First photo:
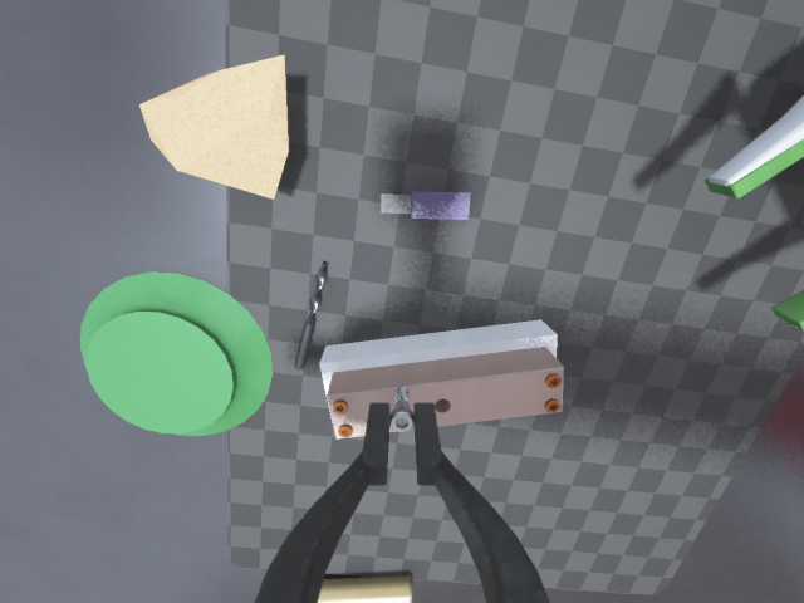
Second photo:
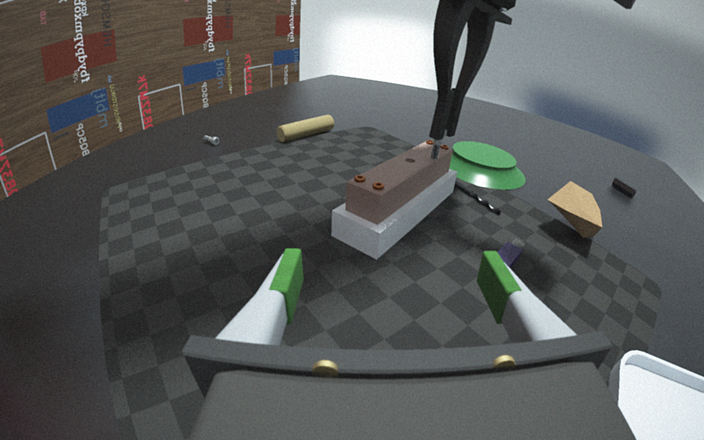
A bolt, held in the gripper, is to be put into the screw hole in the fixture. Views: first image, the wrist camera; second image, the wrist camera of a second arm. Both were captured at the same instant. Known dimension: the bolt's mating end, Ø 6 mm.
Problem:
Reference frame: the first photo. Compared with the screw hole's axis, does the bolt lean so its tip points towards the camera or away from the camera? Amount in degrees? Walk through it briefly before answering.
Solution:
Tip at (401,392)
20 mm back along its center line: (401,418)
If it were straight, that would be at (403,421)
The difference has a component of 2.9 px towards the camera
At about 2.14 px/mm, that's 2.9 / 2.14 = 1.4 mm
Its back end leans asin(1.4 / 20) = 4° that way, so its tip points away from the camera
Answer: Away, 4°

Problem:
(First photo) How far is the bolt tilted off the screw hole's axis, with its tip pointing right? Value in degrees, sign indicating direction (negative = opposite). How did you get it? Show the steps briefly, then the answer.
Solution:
Tip at (401,392)
20 mm back along its center line: (401,418)
If it were straight, that would be at (403,421)
The difference has a component of 1.4 px left
At about 2.57 px/mm, that's 1.4 / 2.57 = 0.5 mm
Its back end leans asin(0.5 / 20) = 1° that way, so its tip points right
Answer: 1

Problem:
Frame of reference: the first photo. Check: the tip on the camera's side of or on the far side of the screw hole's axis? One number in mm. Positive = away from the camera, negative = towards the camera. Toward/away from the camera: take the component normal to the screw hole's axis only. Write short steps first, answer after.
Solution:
The first photo: tip at (401,392), screw hole at (442,405)
The second photo: tip at (433,157), screw hole at (410,160)
Let g be the gap along the axis, d the offset away from the first photo's camera, and s the offset to the right in the first photo
s ≈ -17.1 mm
In the first photo it looks -9.4 mm out along the axis: 0.6 g + 0.8 d + 0.07 s = -9.4
In the second photo it looks 4.5 mm out along the axis: 0.93 g + 0.15 d - 0.34 s = 4.5
Solving: g = 0.3 mm, d = -10.5 mm
Answer: -10.5
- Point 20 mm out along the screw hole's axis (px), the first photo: (450,436)
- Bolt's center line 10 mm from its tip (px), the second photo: (436,145)
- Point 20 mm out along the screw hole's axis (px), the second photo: (413,133)
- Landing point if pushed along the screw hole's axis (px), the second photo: (433,158)
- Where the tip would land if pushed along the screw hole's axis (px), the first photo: (401,391)
